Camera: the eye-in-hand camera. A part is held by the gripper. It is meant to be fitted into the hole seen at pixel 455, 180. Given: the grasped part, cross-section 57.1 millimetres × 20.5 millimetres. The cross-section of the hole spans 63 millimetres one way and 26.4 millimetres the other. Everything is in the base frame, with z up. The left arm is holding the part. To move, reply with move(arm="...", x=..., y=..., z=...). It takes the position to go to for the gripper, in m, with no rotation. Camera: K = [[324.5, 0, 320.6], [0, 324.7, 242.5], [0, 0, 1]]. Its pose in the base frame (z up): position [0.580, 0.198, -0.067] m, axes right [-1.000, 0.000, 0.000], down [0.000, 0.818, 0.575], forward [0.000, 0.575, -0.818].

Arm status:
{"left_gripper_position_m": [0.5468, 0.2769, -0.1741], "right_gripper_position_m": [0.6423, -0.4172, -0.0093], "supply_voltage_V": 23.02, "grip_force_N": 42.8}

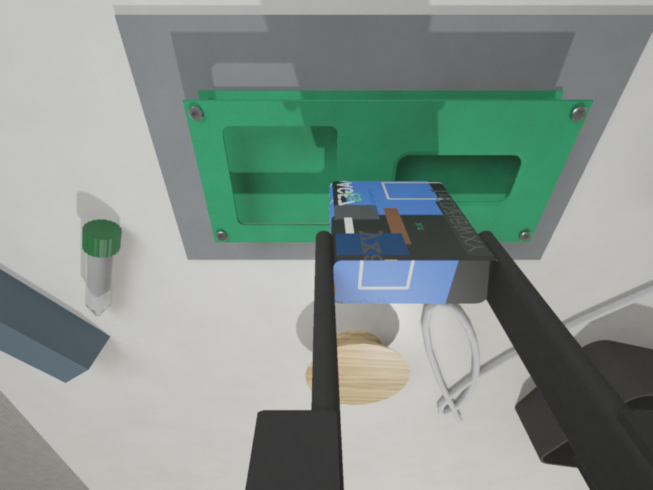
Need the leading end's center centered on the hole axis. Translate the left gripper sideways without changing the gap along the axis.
move(arm="left", x=0.5099, y=0.2685, z=-0.1741)

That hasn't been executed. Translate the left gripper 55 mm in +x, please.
move(arm="left", x=0.6018, y=0.2769, z=-0.1741)
